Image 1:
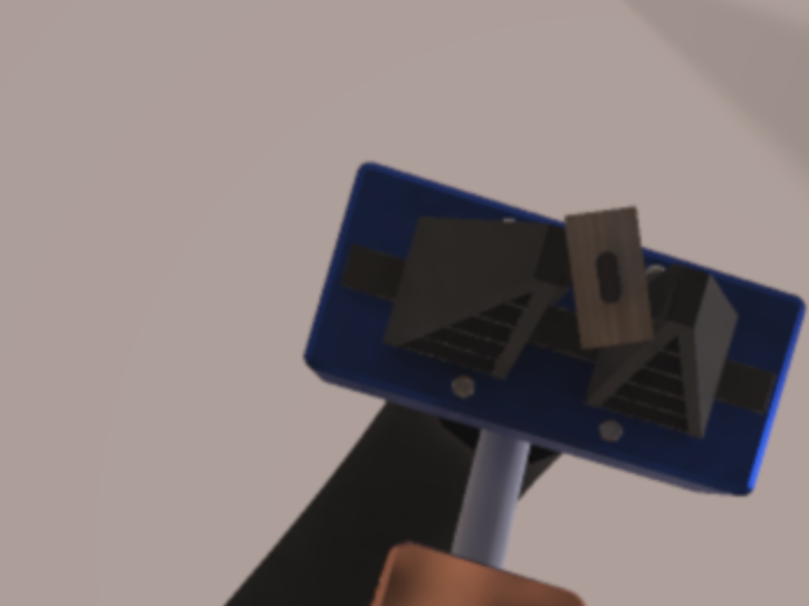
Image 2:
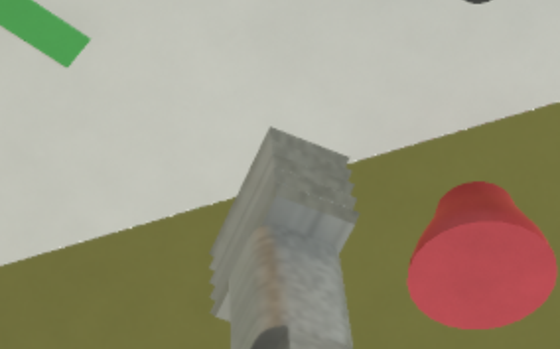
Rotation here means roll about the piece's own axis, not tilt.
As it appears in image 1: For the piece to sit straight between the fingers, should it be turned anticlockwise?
No

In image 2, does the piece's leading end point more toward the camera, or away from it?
Away
